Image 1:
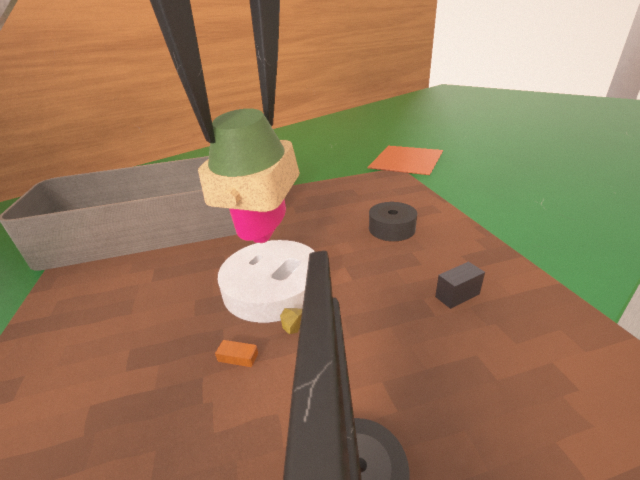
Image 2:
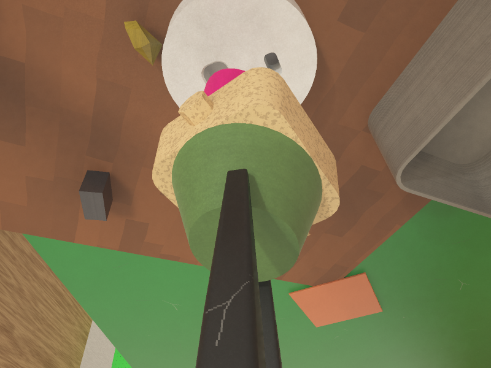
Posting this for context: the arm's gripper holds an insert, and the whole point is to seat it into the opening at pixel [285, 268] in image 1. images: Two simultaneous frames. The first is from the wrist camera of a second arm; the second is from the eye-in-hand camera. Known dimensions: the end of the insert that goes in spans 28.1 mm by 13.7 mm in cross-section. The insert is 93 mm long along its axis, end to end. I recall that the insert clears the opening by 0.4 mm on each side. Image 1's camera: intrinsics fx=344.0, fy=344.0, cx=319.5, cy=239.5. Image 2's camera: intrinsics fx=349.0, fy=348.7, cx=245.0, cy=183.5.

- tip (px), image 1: (265, 232)
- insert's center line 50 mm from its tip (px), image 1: (252, 177)
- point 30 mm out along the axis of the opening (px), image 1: (281, 238)
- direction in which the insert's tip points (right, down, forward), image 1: [0.08, 0.76, 0.64]
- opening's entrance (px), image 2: (222, 86)
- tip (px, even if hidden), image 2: (252, 106)
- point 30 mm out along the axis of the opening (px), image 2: (223, 115)
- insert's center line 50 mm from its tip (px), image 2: (248, 164)
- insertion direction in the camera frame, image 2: [-0.05, -0.70, 0.71]
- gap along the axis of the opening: 31.1 mm
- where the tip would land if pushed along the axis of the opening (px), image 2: (248, 76)
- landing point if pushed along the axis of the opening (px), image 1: (270, 263)

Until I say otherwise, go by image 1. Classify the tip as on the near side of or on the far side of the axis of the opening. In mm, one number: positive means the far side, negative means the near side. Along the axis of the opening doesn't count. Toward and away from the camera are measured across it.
10.6

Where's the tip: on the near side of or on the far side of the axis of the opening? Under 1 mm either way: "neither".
far side

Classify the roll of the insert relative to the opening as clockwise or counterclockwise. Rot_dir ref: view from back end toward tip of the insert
counterclockwise

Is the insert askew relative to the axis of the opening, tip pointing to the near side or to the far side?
far side

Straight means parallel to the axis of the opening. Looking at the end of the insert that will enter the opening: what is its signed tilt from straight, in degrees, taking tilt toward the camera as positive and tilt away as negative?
-7.3°

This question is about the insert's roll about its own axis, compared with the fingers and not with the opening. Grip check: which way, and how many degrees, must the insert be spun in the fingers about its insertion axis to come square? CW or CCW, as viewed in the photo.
CW 26.1°

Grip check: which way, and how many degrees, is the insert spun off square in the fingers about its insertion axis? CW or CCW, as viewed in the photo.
CCW 26.1°

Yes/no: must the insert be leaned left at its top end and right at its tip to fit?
no

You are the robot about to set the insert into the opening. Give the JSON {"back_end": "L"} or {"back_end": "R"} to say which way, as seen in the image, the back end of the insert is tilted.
{"back_end": "L"}
